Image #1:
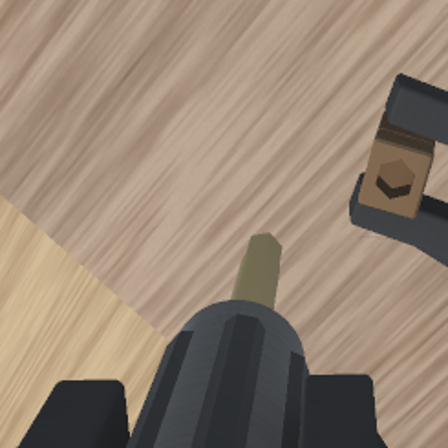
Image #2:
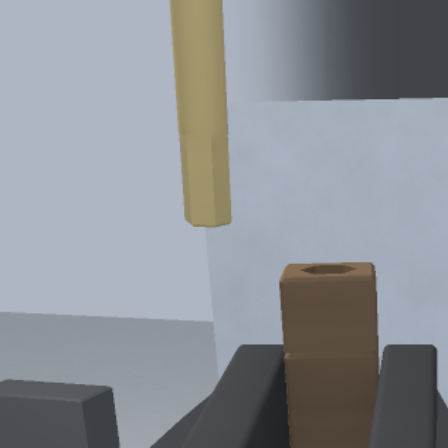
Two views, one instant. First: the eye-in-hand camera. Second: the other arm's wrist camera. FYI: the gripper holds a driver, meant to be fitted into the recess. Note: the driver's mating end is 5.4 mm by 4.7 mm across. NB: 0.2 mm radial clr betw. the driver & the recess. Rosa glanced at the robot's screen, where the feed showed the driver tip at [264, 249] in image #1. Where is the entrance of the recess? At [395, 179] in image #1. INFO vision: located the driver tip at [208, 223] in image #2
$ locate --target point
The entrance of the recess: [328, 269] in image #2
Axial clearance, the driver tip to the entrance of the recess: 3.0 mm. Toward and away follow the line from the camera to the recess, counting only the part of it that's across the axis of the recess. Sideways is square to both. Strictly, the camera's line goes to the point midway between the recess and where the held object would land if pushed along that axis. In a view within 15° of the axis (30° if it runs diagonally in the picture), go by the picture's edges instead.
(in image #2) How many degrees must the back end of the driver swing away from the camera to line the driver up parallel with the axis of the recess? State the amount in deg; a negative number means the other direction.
5
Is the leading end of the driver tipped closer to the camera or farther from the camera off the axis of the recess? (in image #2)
Farther
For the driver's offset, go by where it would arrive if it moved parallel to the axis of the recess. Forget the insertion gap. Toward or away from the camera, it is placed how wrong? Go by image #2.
Too far away from the camera
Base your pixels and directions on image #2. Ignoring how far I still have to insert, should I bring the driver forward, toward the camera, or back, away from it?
I should bring it forward.
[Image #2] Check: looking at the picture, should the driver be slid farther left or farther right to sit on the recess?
Farther right
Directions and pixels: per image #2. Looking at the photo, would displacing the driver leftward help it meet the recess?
No
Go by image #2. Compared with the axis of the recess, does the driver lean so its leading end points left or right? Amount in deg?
Left, 2°
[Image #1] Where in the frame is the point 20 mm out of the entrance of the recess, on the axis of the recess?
[387, 215]
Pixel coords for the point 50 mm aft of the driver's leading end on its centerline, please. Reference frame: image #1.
[236, 373]
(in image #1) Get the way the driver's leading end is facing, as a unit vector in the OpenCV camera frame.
[-0.02, -0.41, 0.91]
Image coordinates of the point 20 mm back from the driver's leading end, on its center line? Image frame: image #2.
[198, 35]
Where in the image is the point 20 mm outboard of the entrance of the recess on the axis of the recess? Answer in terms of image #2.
[318, 58]
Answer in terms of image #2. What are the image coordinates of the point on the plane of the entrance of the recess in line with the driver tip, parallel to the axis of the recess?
[210, 249]
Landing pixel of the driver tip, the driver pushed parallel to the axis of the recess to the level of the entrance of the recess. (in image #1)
[267, 243]
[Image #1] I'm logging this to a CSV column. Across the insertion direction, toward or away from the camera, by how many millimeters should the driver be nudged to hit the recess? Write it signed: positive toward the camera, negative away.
16
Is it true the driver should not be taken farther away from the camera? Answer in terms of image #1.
Yes
